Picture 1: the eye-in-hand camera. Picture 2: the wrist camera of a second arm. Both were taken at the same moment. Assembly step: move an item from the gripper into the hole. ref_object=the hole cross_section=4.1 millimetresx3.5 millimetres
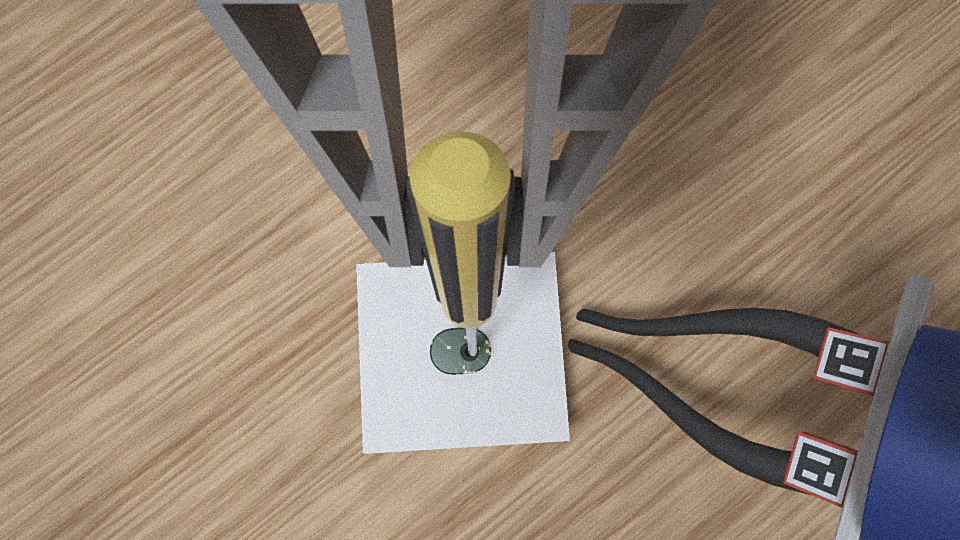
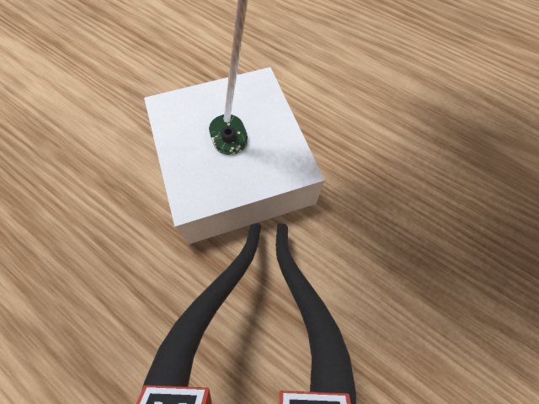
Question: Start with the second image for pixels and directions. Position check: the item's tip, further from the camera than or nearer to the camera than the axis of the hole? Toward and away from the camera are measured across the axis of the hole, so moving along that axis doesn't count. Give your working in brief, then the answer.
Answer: Tip at (226, 120), hole at (228, 131)
Gap along the axis ≈ 10.4 mm
Pushed straight in, it lands at (229, 133)
Its miss has a component of 2.4 px nearer to the camera
Scale that way ≈ 1.6 px/mm
Offset = 2.4 / 1.6 = 1.5 mm
So: Nearer
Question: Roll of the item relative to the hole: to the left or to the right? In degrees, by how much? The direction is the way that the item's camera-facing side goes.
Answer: Can't tell exactly from this view: probably between 24° left and 5° right. A closer look or another angle would help.
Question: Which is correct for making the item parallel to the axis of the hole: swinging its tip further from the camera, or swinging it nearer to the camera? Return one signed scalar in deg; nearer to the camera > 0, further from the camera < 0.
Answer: -1
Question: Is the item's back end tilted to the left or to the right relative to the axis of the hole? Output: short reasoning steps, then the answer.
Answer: Tip at (226, 120)
50 mm back along its center line: (240, 18)
If it were straight, that would be at (209, 19)
The difference has a component of 30.7 px to the right
At about 3.02 px/mm, that's 30.7 / 3.02 = 10.2 mm
Its back end leans asin(10.2 / 50) = 12° that way, so its tip points to the left
So: Right
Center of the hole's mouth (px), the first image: (469, 351)
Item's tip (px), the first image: (472, 352)
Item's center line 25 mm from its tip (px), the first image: (471, 338)
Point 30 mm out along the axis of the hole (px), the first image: (466, 354)
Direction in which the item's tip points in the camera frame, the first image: [0.00, 0.32, 0.95]
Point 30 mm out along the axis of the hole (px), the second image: (220, 86)
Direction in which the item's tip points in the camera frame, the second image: [-0.21, 0.45, 0.87]
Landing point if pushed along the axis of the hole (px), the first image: (473, 351)
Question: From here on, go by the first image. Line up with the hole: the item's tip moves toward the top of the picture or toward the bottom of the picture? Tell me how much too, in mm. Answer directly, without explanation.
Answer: 0.2 mm down
